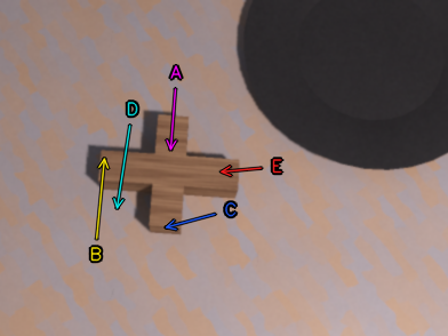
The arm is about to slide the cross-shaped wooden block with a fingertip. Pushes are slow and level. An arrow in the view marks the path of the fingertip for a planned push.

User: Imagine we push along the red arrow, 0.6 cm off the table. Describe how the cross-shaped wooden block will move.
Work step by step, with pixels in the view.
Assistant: The push goes from (261, 168) to (221, 171).
In the view, it goes mostly left.
The center of mass is at (169, 174).
The push's line passes through the center of mass.
Pushing left, through the center of mass, slides it with almost no turn.
Answer: It slides along with almost no turn.
